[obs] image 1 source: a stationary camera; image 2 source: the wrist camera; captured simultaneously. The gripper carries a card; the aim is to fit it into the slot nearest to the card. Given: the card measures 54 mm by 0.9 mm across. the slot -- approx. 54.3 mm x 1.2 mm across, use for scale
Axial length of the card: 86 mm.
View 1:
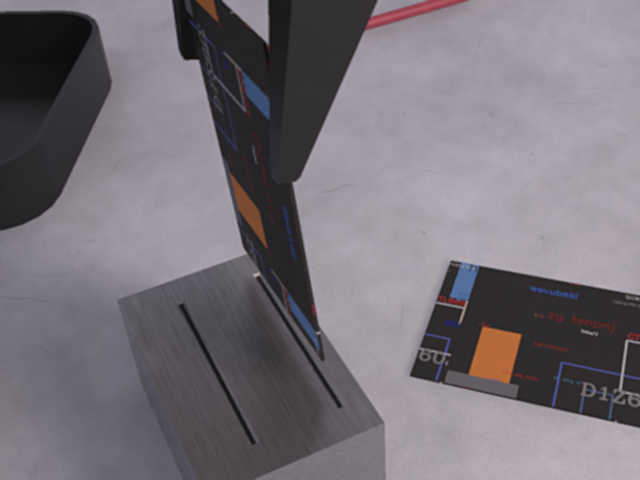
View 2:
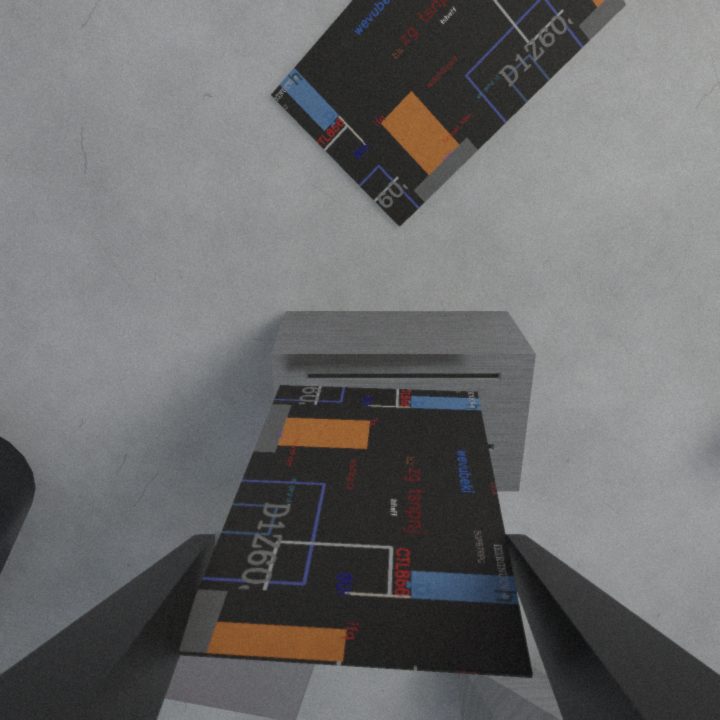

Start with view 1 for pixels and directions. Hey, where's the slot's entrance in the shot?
(295,335)

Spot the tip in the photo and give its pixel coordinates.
(280,299)

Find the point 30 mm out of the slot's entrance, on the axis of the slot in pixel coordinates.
(286,251)

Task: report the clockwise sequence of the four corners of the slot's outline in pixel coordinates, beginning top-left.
(256,277), (260,276), (341,402), (336,403)

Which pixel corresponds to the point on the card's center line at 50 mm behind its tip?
(247,142)

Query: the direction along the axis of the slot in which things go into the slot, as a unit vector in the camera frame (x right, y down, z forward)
[0.05, 0.75, 0.66]

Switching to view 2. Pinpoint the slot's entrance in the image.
(403,376)

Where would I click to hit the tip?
(377,389)

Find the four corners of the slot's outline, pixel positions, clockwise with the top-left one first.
(311,374), (495,374), (494,378), (311,378)

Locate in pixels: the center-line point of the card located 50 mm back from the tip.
(365,508)

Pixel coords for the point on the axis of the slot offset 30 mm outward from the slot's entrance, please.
(411,430)

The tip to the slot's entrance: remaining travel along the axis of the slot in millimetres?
7.2 mm

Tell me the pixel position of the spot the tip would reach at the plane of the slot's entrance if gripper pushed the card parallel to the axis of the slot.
(377,378)

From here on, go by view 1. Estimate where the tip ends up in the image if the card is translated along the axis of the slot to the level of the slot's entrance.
(283,318)

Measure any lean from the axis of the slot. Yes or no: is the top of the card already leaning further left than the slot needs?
yes

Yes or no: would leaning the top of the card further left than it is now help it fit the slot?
no

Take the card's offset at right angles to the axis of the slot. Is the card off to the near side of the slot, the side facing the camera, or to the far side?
far

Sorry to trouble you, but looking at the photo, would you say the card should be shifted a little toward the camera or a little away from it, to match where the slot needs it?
toward

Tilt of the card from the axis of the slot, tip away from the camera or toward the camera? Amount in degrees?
toward, 3°

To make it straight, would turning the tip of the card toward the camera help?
No

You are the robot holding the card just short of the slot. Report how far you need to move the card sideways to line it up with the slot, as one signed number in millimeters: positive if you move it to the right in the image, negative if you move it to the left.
+2.8 mm

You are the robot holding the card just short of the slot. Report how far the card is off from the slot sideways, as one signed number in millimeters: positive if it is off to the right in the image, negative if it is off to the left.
-2.8 mm
